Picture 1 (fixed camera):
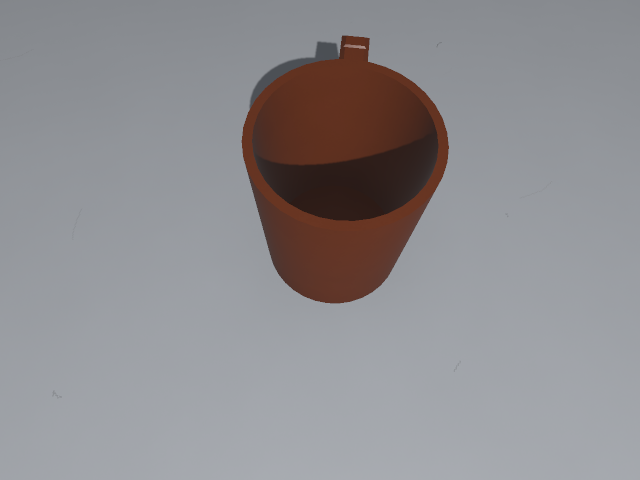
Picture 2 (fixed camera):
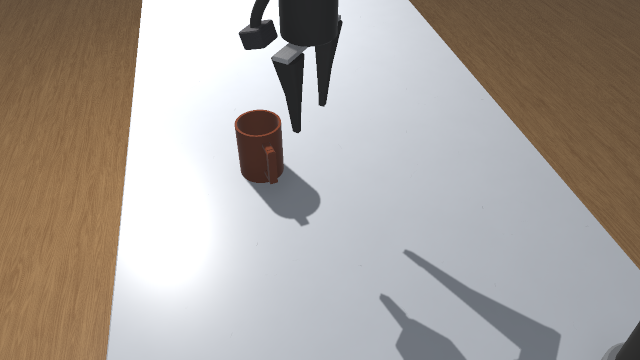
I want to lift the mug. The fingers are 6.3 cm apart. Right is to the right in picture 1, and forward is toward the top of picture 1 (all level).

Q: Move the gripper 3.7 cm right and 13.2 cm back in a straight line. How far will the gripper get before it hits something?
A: All the way
